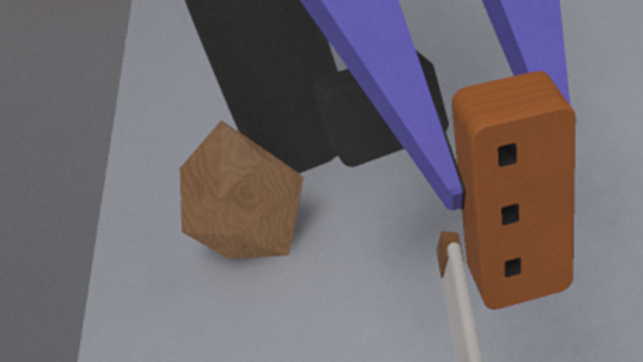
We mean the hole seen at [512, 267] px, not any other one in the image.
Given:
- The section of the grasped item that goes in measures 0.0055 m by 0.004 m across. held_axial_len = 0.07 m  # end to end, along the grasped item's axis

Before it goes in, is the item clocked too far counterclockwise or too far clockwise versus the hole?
clockwise
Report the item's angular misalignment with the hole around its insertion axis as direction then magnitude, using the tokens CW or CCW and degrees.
CW 18
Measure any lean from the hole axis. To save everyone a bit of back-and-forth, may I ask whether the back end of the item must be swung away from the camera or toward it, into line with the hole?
Away
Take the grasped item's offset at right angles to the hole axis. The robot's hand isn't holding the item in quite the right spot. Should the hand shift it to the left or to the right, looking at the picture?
It should shift it to the right.
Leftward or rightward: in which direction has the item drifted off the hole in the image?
Leftward
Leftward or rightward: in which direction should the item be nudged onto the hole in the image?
Rightward
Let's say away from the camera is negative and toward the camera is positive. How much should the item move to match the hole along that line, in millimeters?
-30.8 mm
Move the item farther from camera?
Yes
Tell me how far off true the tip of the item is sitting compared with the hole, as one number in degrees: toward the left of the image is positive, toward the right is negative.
-8°
